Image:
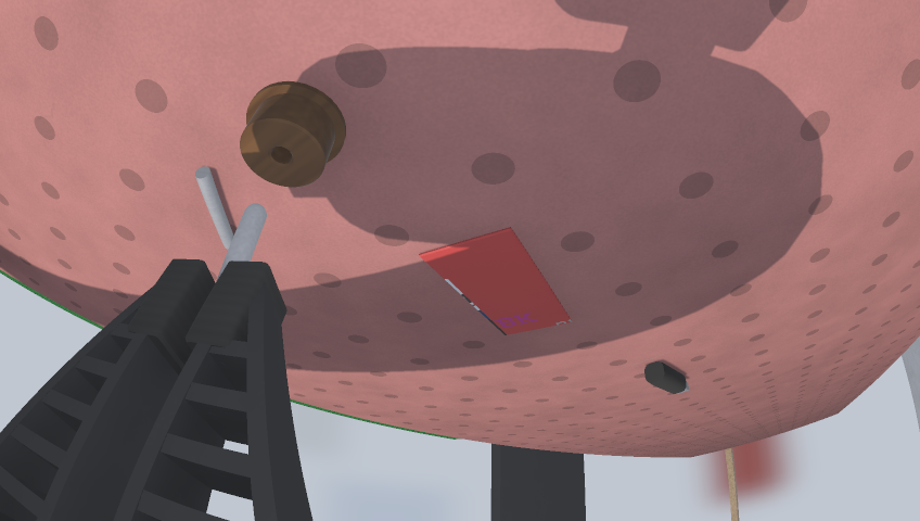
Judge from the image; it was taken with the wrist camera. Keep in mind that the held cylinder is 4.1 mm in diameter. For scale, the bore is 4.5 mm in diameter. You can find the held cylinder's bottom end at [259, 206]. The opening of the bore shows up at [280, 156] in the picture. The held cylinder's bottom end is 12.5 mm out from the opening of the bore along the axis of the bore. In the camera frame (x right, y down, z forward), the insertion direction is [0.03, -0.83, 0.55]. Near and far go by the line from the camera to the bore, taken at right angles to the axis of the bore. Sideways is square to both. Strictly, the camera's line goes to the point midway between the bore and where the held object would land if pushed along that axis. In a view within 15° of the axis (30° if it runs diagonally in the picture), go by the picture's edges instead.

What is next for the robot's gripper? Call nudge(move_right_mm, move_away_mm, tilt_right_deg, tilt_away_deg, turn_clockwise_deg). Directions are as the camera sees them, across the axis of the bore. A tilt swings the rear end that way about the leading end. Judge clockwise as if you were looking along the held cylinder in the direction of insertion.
nudge(-0.1, -0.1, 0, 0, 0)
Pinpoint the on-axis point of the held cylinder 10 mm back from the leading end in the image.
[239, 254]
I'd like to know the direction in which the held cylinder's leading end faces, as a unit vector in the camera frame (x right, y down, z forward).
[0.04, -0.83, 0.56]
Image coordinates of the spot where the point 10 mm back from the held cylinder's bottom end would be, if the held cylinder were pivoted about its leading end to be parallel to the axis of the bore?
[240, 254]
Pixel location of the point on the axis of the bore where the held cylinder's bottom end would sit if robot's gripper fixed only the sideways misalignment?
[258, 205]
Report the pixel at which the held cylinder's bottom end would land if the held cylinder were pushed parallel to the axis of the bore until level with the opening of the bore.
[280, 157]
